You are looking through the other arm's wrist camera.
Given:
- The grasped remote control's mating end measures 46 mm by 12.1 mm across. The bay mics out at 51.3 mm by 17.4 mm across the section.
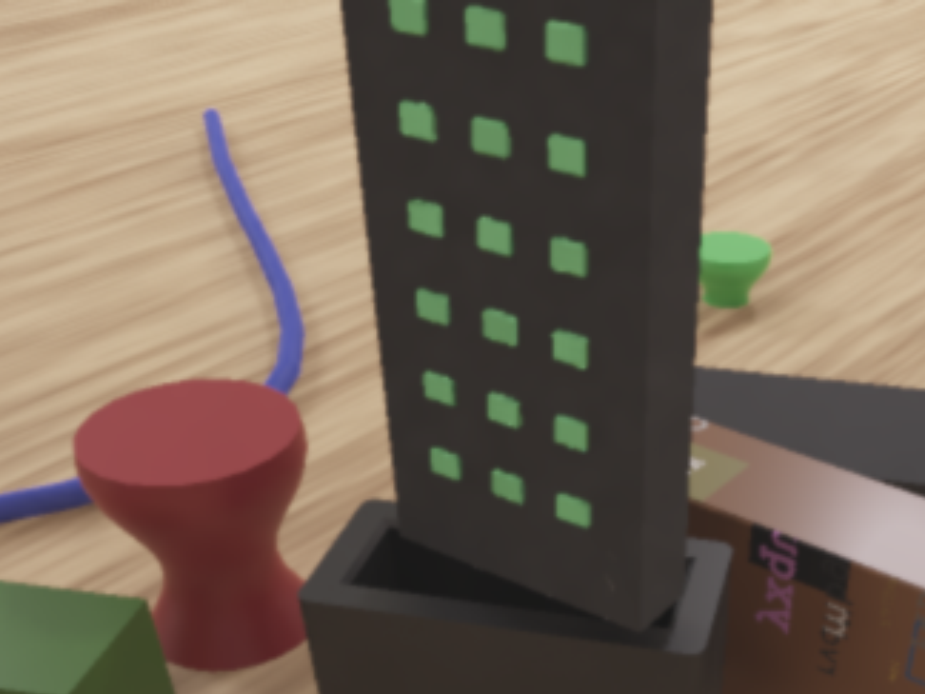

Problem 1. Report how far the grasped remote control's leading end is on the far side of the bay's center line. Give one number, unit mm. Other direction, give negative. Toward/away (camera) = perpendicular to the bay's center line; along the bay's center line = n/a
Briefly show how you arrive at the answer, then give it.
Lower end at (538, 566), bay at (521, 570)
Gap along the axis ≈ 3.1 mm
Pushed straight in, it lands at (539, 582)
Its miss has a component of 12.6 px nearer to the camera
Scale that way ≈ 3.66 px/mm
Offset = 12.6 / 3.66 = 3.4 mm
Answer: -3.4
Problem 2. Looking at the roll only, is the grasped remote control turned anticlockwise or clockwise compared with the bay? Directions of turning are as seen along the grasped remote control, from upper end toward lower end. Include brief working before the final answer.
Across its lower end, its midline runs from (424, 521) to (662, 614)
Matched to the bay, that would run from (397, 546) to (682, 585)
So it's rolled about 21° clockwise
Answer: clockwise
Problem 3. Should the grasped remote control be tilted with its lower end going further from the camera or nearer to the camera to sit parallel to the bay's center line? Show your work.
If it were straight, the grasped remote control would be seen about 55° from end-on
It's seen about 57° from end-on
Its upper end leans 57 - 55 = 2° further from the camera, so its lower end points nearer to the camera
Answer: further
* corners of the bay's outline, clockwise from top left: (387, 521), (688, 560), (668, 624), (347, 580)
